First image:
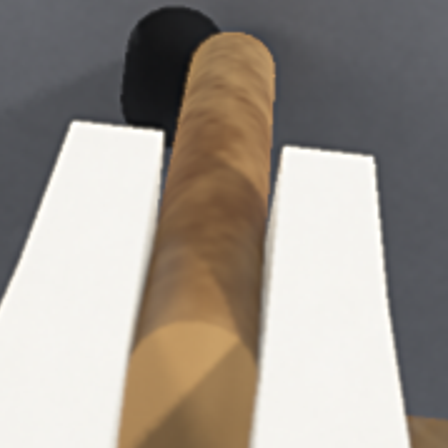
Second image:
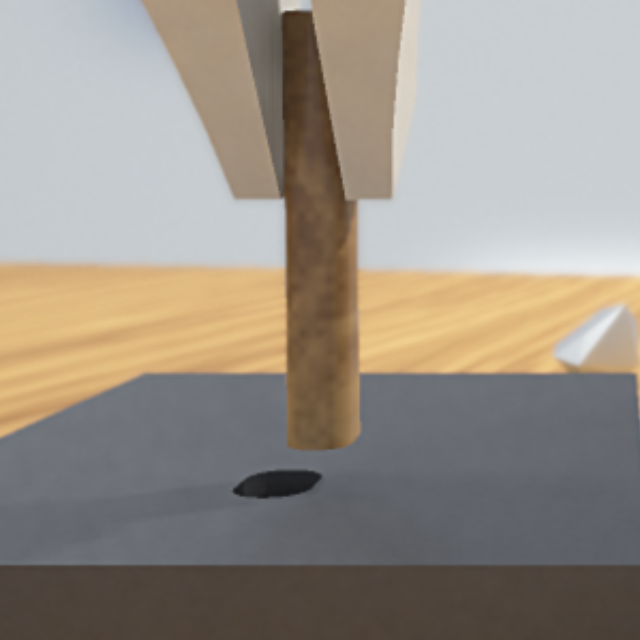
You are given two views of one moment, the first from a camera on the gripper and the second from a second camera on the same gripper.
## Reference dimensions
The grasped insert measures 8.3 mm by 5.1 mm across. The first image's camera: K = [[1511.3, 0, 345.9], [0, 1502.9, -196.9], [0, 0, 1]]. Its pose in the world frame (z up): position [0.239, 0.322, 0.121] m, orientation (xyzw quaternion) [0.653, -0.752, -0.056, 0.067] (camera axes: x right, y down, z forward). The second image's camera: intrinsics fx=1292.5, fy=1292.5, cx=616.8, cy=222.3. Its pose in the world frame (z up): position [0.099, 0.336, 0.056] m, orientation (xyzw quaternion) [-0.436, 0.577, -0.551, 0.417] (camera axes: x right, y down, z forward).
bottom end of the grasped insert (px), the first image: [229, 96]
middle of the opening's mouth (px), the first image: [173, 77]
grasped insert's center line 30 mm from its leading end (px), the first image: [194, 360]
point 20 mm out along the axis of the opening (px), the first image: [139, 217]
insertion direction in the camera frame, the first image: [-0.03, -0.17, 0.98]
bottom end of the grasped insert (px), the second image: [324, 439]
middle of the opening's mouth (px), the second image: [278, 483]
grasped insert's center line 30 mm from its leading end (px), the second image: [320, 70]
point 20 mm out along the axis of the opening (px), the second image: [275, 237]
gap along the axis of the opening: 3.5 mm
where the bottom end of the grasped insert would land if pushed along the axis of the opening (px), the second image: [324, 481]
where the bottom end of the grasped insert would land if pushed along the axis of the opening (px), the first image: [232, 76]

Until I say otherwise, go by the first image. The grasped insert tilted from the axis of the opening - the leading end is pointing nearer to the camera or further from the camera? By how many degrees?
0 deg

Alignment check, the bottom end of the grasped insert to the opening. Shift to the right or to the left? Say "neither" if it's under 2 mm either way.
left

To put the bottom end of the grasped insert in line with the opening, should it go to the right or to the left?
left

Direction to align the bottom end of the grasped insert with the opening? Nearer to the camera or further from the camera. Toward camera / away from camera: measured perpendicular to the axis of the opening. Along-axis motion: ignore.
further
